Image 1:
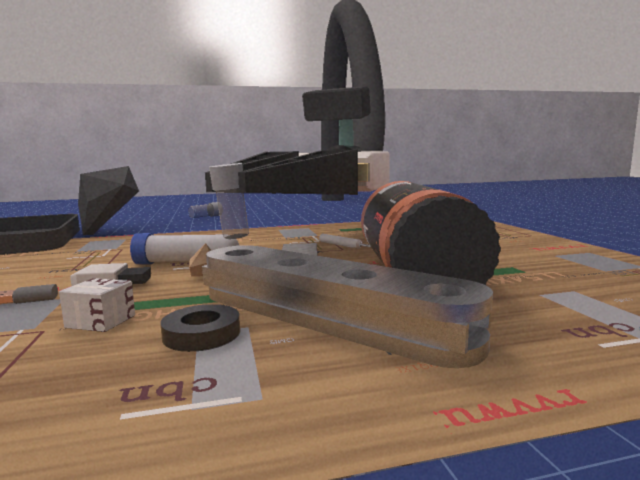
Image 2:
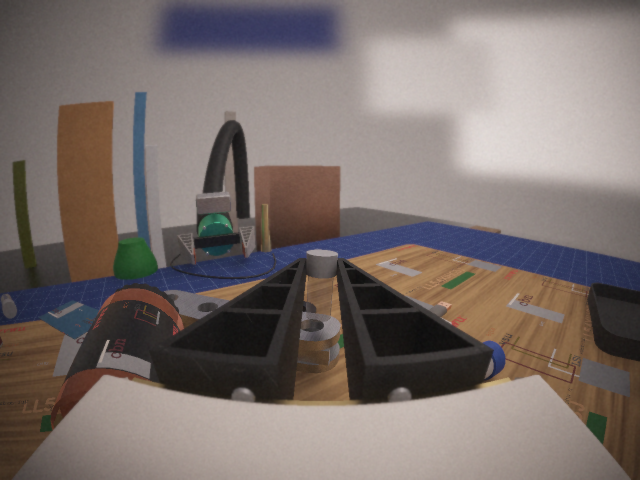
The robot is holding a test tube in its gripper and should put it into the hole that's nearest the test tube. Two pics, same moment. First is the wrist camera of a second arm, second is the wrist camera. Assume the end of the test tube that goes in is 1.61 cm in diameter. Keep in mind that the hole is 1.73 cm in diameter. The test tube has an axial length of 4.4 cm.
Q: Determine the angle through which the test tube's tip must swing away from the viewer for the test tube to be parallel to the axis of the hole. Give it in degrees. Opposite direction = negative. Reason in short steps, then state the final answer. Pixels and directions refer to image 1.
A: If it were straight, the test tube would be seen about 79° from end-on
It's seen about 78° from end-on
Its rear end leans 79 - 78 = 1° toward the viewer, so its tip points away from the viewer
So: -1
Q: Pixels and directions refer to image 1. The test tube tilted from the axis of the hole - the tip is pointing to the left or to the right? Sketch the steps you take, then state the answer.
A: Tip at (236, 236)
30 mm back along its center line: (229, 188)
If it were straight, that would be at (233, 187)
The difference has a component of 4.4 px to the left
At about 1.69 px/mm, that's 4.4 / 1.69 = 2.6 mm
Its rear end leans asin(2.6 / 30) = 5° that way, so its tip points to the right
So: right
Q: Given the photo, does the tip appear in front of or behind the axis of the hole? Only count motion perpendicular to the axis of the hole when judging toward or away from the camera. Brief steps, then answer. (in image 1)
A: Image 1: tip at (236, 236), hole at (239, 252)
Image 2: tip at (318, 317), hole at (311, 325)
Let g be the gap along the axis, d the offset away from image 1's camera, and s the offset to the right in image 1
s ≈ -1.1 mm
In image 1 it looks 10.2 mm out along the axis: 0.98 g + 0.22 d = 10.2
In image 2 it looks 5.1 mm out along the axis: 0.86 g - 0.43 d - 0.27 s = 5.1
Solving: g = 8.9 mm, d = 6.7 mm
So: behind
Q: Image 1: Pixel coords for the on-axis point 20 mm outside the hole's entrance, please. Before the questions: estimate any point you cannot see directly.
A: (237, 220)
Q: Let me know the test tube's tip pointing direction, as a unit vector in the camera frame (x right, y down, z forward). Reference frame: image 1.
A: [0.10, 0.97, 0.24]
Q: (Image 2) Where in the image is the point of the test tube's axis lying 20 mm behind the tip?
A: (320, 289)
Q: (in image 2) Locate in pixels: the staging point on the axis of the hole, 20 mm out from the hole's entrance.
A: (311, 299)
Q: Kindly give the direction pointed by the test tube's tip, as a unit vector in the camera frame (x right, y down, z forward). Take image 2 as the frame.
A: [-0.06, 0.99, 0.13]
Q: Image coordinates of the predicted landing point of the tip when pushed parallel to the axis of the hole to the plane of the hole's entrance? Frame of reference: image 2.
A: (318, 329)
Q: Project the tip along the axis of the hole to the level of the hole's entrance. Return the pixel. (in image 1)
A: (237, 250)
